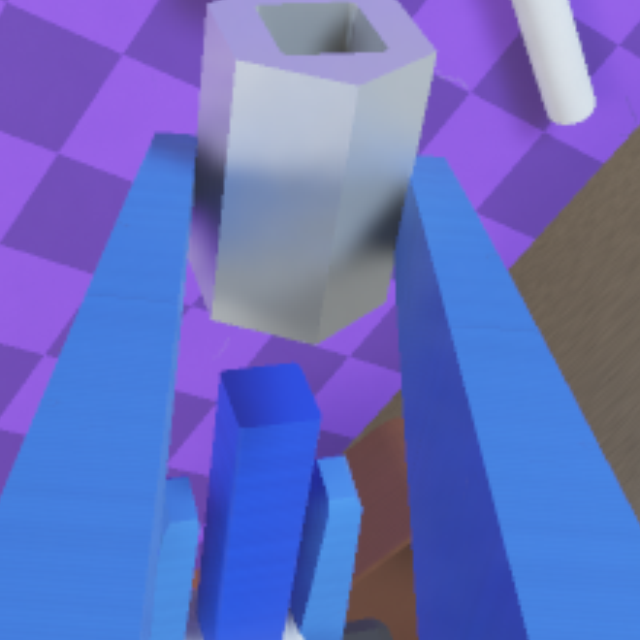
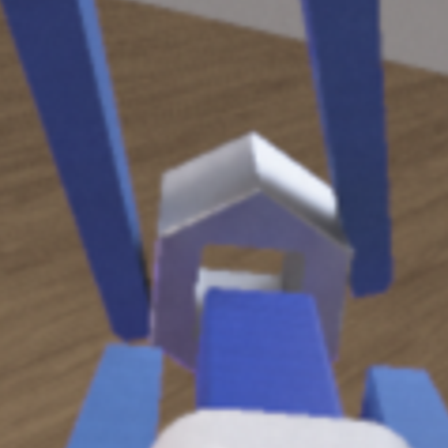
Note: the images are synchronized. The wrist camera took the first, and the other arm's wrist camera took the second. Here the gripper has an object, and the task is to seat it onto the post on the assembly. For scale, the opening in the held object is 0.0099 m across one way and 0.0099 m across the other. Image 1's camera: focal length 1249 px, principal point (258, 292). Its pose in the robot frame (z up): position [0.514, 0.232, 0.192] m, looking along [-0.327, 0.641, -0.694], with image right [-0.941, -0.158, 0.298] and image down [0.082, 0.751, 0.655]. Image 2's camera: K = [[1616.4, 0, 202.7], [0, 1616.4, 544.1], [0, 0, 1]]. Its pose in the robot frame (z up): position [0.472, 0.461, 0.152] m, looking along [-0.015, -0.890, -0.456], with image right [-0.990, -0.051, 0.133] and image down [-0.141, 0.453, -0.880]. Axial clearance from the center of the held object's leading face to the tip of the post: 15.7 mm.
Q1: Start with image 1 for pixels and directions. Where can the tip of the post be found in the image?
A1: (270, 394)
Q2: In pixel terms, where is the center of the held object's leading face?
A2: (285, 281)
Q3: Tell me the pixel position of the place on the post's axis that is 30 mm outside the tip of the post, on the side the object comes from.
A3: (301, 165)
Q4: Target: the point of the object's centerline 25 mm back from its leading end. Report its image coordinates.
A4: (315, 64)
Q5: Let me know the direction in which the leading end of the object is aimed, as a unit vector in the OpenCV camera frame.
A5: [-0.10, 0.78, 0.61]
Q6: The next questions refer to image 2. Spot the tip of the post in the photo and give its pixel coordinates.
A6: (254, 344)
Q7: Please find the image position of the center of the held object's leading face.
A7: (249, 298)
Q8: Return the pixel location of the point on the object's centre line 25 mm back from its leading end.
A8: (242, 237)
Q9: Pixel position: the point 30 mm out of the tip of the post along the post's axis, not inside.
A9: (245, 260)
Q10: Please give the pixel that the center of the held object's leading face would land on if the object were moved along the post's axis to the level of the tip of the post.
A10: (254, 346)
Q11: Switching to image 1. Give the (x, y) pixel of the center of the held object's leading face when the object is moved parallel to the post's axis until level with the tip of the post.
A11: (269, 393)
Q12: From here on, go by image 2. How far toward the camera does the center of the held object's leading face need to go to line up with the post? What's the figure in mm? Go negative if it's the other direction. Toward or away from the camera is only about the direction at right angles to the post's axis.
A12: 0
